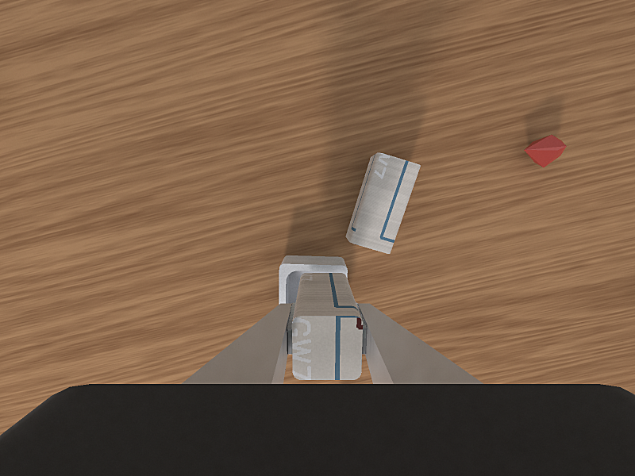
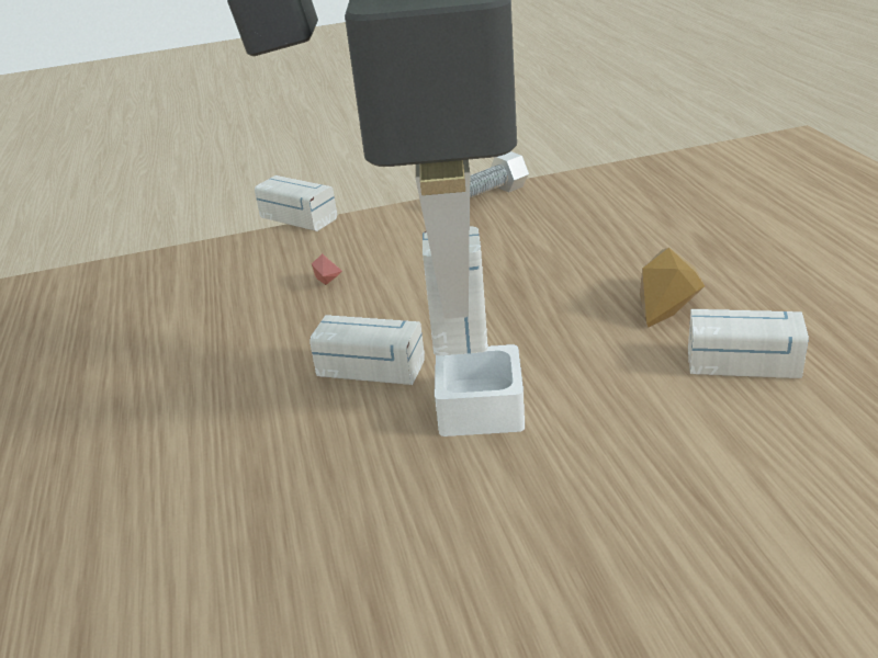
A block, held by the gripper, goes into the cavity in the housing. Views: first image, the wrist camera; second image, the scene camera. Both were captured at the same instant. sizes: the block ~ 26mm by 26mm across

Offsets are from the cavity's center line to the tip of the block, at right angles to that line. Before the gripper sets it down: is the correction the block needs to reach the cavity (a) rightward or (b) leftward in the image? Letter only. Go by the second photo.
a
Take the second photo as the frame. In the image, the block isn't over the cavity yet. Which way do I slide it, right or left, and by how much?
Right, 7 mm
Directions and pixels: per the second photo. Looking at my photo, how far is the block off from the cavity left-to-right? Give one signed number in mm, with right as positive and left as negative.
-7 mm
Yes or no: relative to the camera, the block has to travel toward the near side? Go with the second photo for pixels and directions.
Yes
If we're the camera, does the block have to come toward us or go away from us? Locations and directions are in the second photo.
toward us
